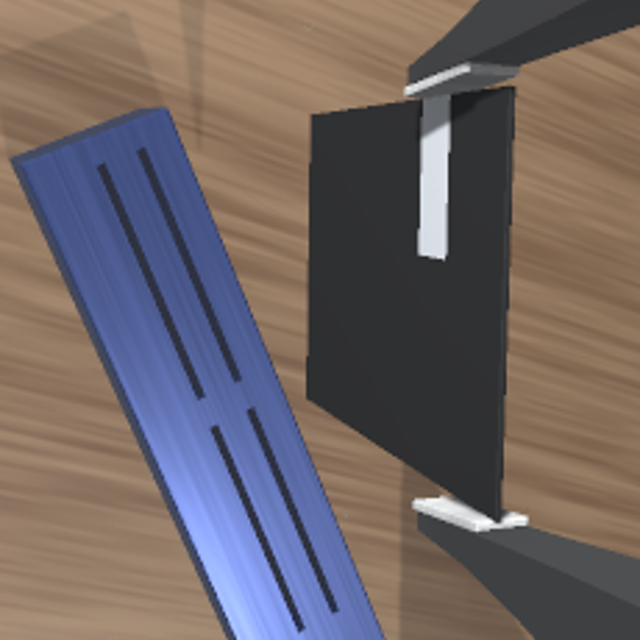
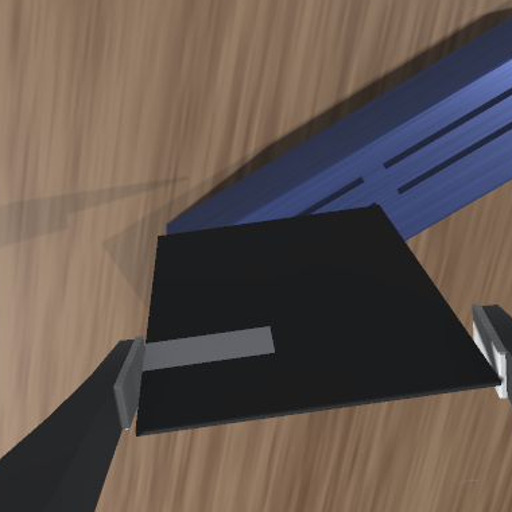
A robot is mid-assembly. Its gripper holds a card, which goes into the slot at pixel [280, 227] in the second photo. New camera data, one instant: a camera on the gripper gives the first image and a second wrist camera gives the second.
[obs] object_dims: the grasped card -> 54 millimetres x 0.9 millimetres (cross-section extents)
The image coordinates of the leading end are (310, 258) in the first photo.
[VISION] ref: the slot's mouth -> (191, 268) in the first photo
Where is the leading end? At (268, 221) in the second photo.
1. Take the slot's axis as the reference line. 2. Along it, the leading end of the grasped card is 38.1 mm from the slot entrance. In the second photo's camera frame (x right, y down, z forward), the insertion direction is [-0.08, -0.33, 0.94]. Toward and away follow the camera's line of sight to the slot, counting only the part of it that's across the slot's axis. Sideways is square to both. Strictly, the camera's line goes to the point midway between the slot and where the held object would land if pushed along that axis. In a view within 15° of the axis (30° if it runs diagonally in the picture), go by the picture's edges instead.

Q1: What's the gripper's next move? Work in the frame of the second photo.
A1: Tilt the card's rear end 2.3 deg right, pivoting on its leading end. Turn it 23.2 deg counterclockwise, as seen from its rear end. Shift the card 2.3 mm right and 16.1 mm to the far side. Then guide it straight in.
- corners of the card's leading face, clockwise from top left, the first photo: (309, 122), (314, 122), (310, 391), (305, 391)
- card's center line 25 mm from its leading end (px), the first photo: (351, 268)
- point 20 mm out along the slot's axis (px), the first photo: (211, 280)
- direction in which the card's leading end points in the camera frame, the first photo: [-0.36, -0.11, 0.93]
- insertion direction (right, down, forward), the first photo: [-0.38, -0.15, 0.91]
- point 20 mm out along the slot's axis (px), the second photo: (290, 250)
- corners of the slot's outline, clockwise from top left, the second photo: (199, 272), (360, 177), (363, 182), (202, 277)
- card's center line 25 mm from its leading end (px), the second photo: (278, 259)
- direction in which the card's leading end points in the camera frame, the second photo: [-0.05, -0.35, 0.94]
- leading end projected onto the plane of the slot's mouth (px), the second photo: (252, 181)
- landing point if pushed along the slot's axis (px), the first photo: (259, 239)
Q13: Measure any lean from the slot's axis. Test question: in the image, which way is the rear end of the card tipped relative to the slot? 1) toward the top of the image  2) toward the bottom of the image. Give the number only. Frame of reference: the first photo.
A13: 1
